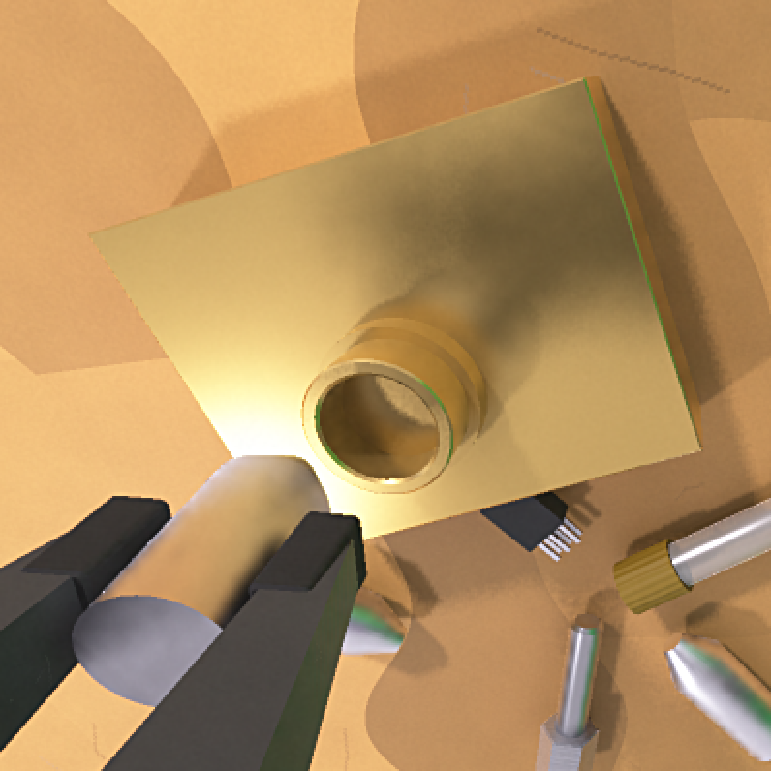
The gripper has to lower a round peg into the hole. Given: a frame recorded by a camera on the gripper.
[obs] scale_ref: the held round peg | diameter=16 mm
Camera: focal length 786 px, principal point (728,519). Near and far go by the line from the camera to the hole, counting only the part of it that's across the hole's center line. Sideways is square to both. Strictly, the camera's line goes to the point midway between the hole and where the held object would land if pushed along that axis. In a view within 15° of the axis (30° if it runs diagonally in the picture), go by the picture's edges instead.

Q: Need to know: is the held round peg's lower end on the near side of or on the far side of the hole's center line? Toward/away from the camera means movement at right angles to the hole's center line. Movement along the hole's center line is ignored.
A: far side

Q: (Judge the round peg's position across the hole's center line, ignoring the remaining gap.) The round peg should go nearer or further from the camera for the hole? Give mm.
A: Nearer, 8 mm.

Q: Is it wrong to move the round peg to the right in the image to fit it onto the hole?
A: No

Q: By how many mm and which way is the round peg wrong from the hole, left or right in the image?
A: 5 mm left

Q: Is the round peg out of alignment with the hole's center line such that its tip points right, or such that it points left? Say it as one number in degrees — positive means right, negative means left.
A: -4

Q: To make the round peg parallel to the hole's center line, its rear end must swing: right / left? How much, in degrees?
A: 4° left

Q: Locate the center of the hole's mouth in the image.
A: (377,430)

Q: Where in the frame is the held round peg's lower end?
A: (294,472)

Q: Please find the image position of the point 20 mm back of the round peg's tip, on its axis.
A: (241,543)

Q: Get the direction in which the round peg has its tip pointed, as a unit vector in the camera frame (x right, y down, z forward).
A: [-0.12, -0.52, 0.85]

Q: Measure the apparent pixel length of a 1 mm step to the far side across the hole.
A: 5.3

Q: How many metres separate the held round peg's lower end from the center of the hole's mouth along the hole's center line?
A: 0.011 m

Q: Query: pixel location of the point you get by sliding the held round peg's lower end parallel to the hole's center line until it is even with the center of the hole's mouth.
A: (324,442)
